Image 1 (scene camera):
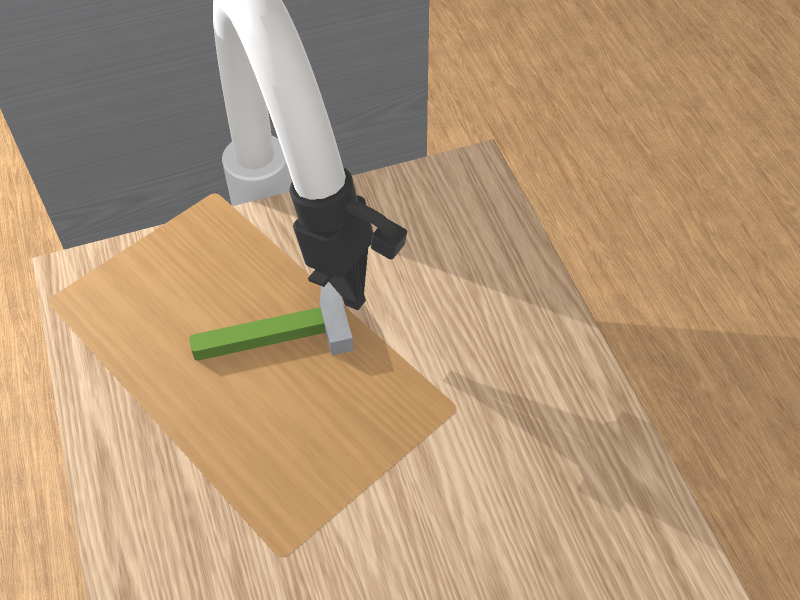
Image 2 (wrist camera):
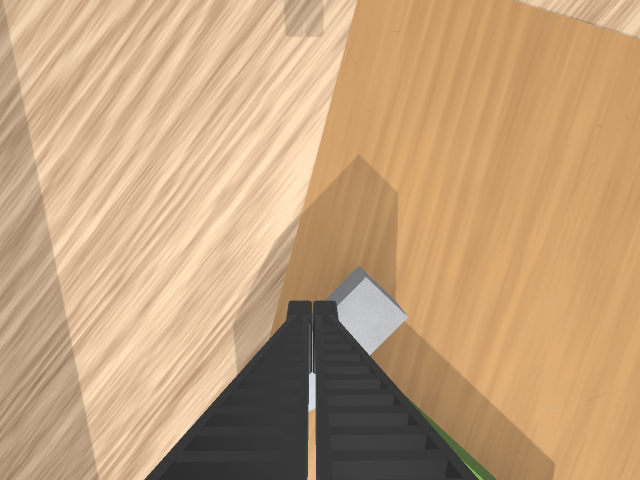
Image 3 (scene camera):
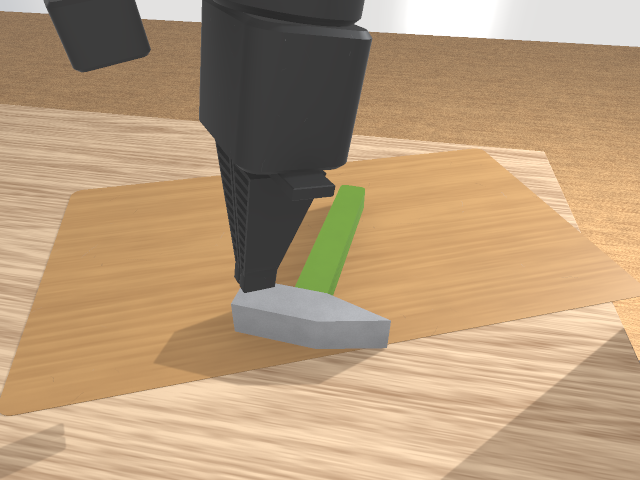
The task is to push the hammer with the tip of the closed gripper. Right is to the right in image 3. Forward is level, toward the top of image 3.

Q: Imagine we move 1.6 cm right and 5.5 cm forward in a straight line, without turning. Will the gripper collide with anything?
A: No
